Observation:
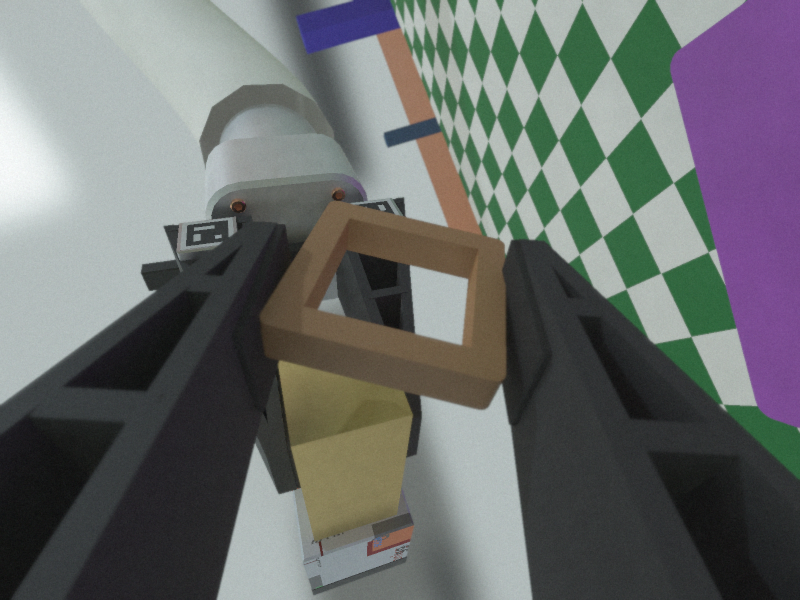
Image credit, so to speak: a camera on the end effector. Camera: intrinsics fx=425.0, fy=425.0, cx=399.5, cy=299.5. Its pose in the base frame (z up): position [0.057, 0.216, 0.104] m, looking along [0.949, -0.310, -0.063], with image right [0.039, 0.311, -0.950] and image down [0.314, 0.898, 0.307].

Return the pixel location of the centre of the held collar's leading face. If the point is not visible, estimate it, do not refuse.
[395, 306]
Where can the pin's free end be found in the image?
[340, 380]
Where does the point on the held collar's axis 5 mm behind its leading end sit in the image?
[399, 285]
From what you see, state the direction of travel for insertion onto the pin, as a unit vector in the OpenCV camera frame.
[-0.06, 0.71, 0.70]
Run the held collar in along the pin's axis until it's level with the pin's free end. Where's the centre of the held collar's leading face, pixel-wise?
[390, 372]
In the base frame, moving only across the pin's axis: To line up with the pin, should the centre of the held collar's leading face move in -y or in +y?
-y
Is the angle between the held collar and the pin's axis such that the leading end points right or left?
Left
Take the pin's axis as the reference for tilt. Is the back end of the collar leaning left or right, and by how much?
Right, 6°
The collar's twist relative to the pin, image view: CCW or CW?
CW
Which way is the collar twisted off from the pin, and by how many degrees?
Clockwise, 29°
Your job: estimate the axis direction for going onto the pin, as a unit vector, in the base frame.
[0.89, 0.40, 0.23]
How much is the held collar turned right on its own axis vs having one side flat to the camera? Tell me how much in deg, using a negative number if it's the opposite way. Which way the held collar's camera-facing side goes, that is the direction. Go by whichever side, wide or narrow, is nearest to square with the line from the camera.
-2
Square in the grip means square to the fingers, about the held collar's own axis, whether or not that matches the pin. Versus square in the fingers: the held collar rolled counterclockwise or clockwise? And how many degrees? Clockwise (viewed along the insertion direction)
Clockwise, 9°
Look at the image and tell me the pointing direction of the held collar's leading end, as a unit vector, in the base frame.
[0.86, 0.39, 0.33]
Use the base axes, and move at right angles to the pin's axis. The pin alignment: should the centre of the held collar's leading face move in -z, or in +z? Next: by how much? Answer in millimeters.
+z, 10.4 mm
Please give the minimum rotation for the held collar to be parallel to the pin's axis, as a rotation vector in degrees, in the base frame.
[-2, 5, 0]
